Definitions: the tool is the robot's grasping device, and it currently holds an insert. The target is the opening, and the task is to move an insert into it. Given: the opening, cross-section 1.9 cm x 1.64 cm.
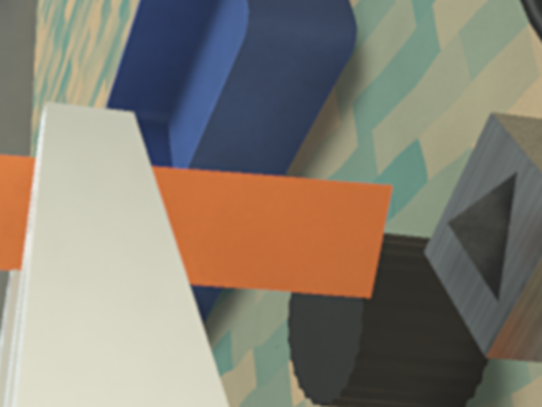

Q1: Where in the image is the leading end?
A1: (370,229)

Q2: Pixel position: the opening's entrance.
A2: (486,232)

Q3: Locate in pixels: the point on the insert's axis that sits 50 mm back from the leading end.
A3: (41,204)

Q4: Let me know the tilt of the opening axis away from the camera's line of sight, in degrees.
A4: 58 deg

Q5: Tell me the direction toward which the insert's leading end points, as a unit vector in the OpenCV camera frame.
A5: [1.00, 0.08, 0.02]

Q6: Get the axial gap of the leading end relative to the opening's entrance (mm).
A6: 14.9 mm

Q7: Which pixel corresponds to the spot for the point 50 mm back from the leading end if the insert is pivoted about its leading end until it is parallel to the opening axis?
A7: (45,193)

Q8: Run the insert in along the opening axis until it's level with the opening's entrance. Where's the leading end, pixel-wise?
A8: (462,239)

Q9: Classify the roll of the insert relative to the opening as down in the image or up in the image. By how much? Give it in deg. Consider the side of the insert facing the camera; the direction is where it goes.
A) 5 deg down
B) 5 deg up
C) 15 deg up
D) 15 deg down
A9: D

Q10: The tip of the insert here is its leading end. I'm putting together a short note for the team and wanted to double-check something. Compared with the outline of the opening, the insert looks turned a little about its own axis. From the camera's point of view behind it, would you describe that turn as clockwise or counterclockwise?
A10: Clockwise

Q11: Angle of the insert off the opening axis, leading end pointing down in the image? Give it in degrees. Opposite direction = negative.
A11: -2

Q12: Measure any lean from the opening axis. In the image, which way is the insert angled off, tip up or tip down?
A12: Tip up

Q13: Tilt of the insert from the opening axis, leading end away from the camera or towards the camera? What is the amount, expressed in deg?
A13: towards, 6 deg

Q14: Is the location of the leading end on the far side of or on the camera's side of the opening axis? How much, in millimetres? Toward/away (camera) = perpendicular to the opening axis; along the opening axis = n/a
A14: far side, 6.1 mm

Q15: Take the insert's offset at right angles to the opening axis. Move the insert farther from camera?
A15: No

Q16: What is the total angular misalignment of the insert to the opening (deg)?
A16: 6 deg
